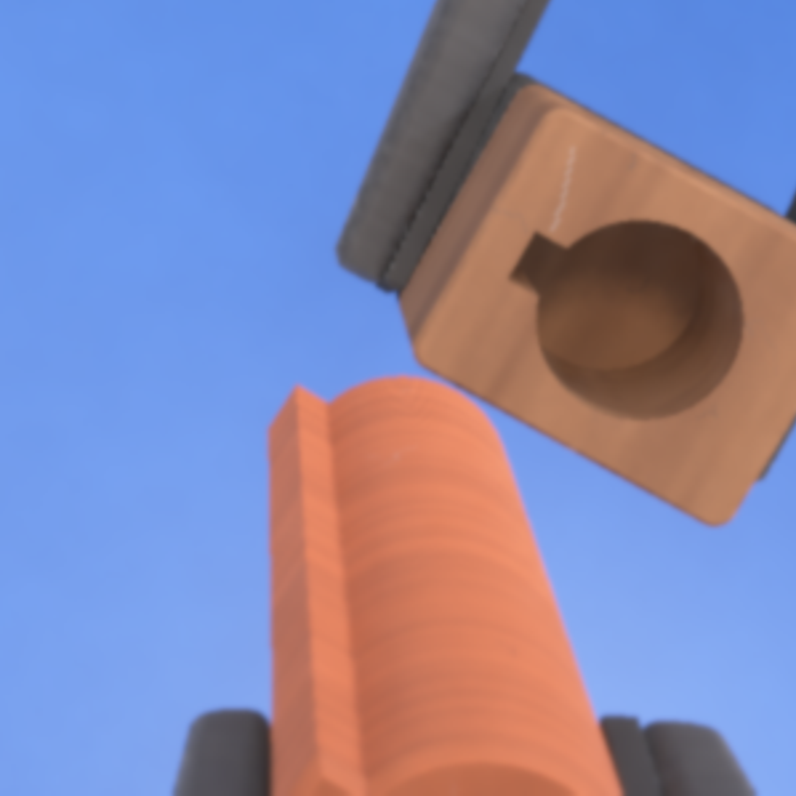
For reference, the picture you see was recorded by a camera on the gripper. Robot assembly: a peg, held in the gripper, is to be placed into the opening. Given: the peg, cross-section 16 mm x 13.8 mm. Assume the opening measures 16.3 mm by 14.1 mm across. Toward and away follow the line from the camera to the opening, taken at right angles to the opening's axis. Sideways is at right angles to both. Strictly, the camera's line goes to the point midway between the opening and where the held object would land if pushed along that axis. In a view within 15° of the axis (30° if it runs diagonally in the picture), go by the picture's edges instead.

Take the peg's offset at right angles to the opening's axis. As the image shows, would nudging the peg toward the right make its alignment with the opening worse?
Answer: No
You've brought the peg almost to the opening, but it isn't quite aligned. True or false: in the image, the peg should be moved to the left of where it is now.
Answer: False
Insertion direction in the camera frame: [0.08, -0.07, 0.99]
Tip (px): [400, 473]
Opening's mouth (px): [639, 320]
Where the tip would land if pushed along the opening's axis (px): [391, 432]
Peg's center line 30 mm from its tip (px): [442, 693]
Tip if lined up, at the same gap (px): [666, 354]
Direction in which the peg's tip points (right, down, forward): [0.08, -0.14, 0.99]
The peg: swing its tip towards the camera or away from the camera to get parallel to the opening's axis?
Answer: Away
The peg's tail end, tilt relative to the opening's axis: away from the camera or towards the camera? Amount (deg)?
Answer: Away, 3.3°
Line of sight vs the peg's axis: 21.4°
